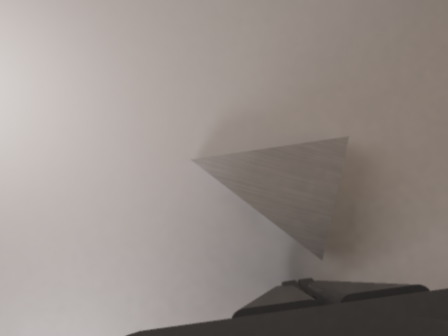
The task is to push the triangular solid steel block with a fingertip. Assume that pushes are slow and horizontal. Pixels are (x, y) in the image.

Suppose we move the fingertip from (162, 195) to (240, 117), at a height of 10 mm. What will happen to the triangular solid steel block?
It slides, and turns clockwise by about 60° (seen from above).
